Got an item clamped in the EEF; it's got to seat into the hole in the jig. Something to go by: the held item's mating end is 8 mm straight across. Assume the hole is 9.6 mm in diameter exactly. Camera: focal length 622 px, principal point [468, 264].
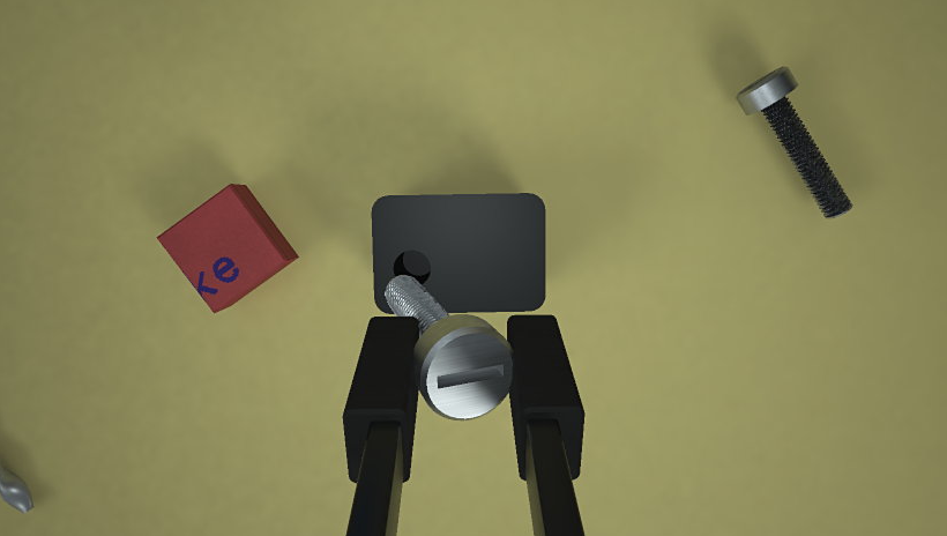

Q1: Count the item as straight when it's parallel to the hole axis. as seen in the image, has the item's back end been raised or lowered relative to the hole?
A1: it's been lowered.

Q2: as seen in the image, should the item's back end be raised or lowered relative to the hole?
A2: it should be raised.

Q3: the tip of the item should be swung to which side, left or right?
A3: right

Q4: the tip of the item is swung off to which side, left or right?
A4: left

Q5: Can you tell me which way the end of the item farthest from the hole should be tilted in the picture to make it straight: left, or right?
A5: Left

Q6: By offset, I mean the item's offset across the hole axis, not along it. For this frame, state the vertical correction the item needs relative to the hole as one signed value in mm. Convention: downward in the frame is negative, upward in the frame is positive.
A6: +2.3 mm
